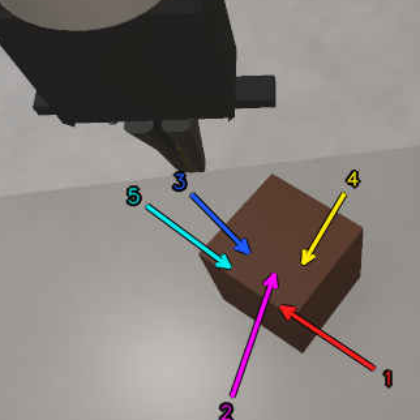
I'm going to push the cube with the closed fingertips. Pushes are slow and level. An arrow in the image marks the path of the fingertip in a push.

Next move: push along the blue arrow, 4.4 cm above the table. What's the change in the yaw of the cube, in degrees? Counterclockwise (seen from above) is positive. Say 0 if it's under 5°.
16
